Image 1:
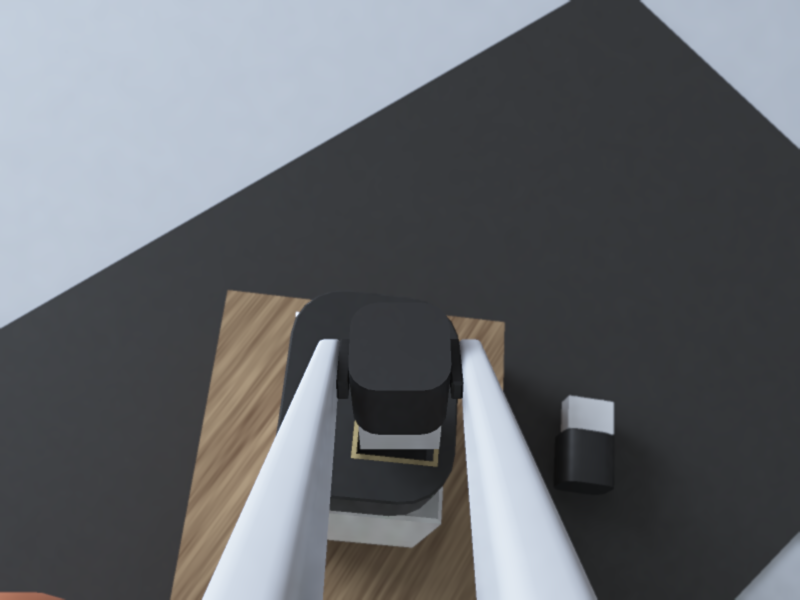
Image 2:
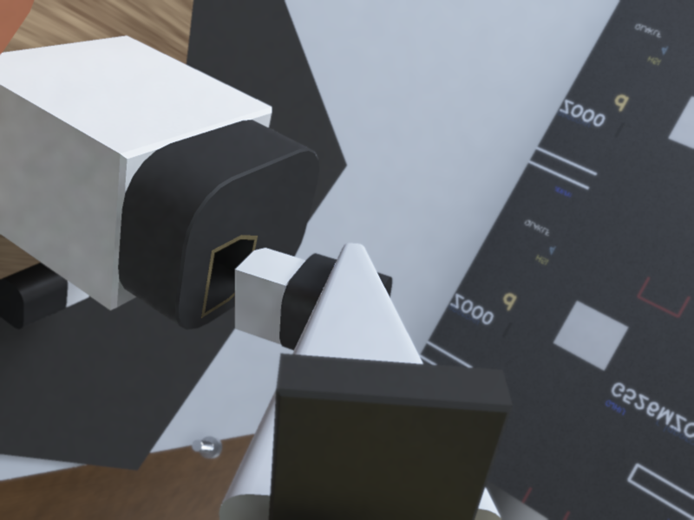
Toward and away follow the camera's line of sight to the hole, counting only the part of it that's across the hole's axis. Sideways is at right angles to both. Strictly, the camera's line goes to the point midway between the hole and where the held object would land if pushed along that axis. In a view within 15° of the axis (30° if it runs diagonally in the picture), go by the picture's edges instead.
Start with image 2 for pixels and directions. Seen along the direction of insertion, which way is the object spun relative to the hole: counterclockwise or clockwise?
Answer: It's spun counterclockwise.
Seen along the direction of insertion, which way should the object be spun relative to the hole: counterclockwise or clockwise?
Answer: It should be spun clockwise.
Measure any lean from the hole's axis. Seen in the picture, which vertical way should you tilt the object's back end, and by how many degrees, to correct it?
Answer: Down, 13°
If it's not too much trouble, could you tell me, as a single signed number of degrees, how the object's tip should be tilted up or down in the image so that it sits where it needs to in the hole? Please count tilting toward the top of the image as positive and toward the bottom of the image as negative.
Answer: +13°
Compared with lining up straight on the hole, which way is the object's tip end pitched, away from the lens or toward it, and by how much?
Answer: Toward the lens, 3°
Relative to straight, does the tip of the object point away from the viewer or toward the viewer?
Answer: toward
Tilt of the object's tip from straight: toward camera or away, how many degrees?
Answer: Toward, 3°
